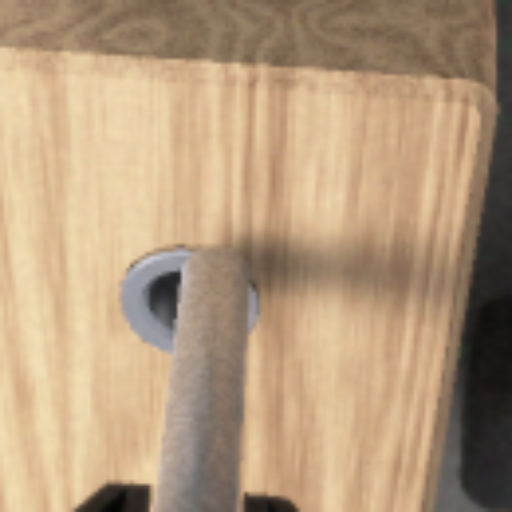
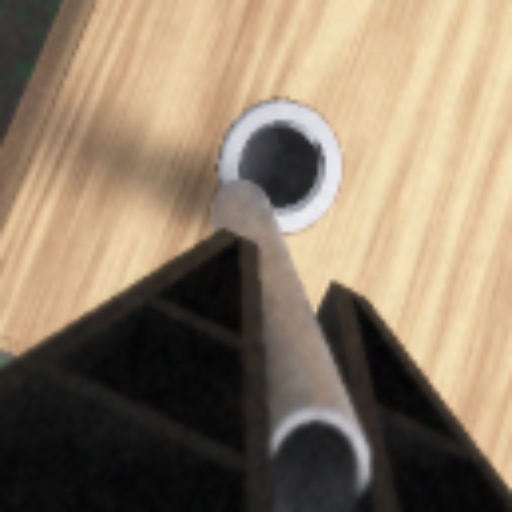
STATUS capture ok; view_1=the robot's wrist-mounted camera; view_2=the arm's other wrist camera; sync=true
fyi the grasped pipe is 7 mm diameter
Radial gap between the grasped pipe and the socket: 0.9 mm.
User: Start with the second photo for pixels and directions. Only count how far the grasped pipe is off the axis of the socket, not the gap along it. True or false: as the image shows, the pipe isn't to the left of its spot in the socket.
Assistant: False
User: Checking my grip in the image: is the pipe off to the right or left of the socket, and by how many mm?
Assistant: Left, 5.1 mm
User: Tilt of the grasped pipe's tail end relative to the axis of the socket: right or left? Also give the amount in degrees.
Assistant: Left, 6 degrees
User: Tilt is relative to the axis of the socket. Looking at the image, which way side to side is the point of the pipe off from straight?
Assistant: Right
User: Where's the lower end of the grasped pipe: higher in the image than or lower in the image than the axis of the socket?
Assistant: Lower
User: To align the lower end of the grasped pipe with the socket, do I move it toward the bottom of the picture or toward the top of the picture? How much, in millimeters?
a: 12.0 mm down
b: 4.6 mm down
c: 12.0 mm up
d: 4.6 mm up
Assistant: d
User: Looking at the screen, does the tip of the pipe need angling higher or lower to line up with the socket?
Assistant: Lower
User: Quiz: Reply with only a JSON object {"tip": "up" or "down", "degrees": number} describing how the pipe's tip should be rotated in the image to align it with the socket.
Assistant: {"tip": "down", "degrees": 5}
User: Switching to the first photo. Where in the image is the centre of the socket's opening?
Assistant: [187, 308]
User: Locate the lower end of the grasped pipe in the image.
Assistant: [216, 275]
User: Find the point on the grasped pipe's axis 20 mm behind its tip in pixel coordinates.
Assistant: [205, 396]
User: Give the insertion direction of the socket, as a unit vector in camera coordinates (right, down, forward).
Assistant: [0.14, -0.68, 0.72]
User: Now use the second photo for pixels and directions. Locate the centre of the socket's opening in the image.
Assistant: [282, 167]
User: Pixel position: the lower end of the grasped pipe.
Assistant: [240, 212]
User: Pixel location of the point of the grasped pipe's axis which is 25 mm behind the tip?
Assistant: [255, 262]
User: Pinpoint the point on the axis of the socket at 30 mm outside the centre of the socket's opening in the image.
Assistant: [340, 189]
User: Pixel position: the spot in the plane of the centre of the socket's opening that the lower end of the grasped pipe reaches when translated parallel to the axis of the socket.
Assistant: [238, 211]
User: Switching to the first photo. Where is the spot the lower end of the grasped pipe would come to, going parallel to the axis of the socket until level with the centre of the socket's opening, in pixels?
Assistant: [218, 265]
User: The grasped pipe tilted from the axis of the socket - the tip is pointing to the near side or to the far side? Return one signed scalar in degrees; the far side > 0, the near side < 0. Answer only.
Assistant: 7
